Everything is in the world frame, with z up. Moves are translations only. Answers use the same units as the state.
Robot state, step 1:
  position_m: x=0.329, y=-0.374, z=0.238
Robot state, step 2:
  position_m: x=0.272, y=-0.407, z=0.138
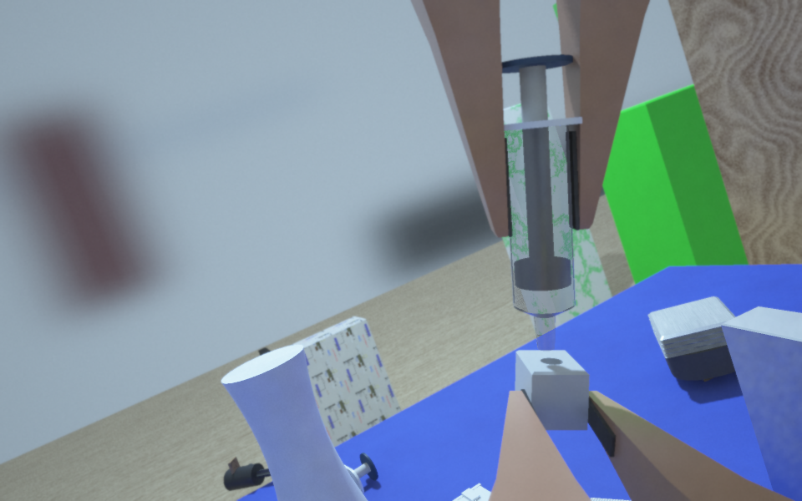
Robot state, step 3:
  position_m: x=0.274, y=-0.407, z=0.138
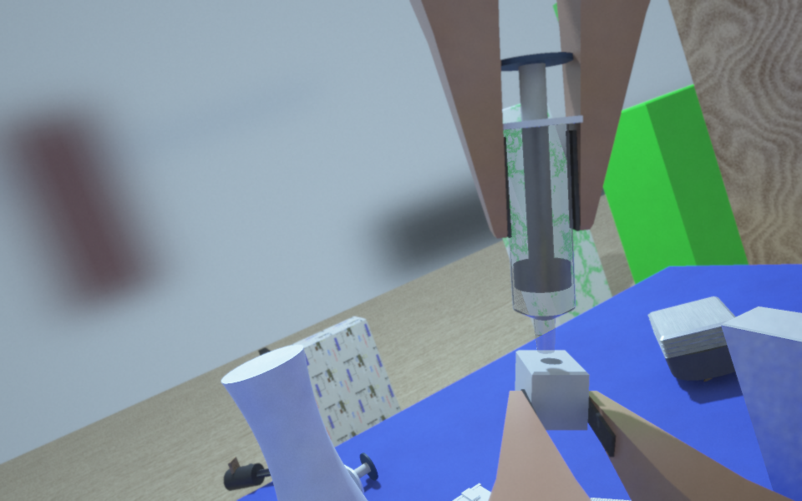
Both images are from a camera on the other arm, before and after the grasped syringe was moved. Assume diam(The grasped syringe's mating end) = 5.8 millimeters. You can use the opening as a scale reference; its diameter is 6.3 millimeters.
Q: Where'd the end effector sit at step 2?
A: x=0.272, y=-0.407, z=0.138
